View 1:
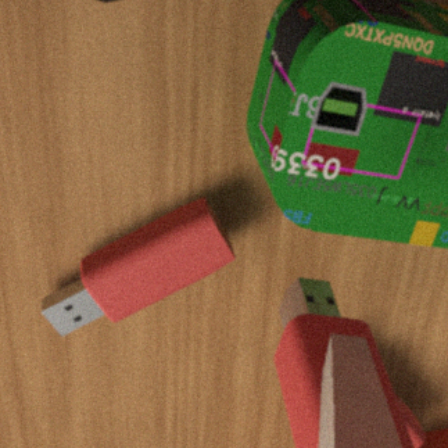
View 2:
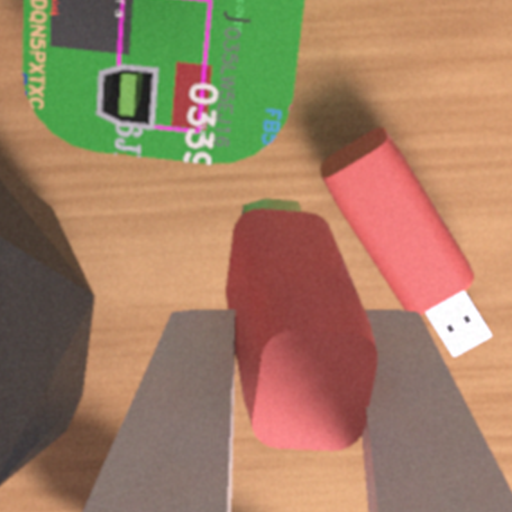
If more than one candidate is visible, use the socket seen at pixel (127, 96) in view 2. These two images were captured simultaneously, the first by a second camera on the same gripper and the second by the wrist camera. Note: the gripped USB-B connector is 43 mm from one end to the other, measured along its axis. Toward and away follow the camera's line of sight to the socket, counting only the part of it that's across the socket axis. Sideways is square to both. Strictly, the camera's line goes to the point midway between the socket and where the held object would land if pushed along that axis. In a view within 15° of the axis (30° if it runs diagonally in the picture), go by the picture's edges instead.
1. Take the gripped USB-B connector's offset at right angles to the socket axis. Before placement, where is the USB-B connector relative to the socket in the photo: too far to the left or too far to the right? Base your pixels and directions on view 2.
It's too far to the right.
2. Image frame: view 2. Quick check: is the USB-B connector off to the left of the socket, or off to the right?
It's off to the right.
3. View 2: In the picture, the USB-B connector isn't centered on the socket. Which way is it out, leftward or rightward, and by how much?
Rightward, 23 mm
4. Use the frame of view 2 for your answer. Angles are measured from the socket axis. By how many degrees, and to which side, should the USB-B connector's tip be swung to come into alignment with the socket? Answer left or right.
6 degrees, right
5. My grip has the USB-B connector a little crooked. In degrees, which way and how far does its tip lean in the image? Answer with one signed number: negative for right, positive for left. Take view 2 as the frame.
6°
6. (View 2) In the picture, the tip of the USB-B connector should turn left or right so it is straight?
right
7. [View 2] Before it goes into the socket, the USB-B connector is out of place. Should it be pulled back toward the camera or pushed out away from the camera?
Pulled back
